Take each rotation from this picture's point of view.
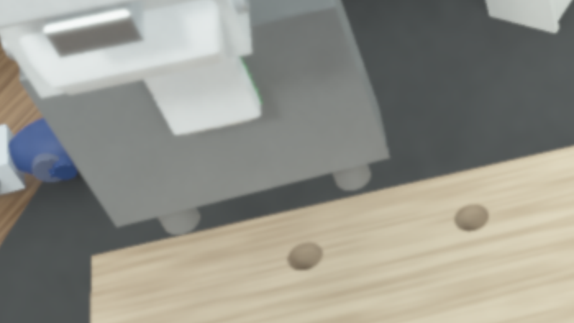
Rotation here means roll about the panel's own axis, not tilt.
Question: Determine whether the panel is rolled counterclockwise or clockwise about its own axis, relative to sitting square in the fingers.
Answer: counterclockwise
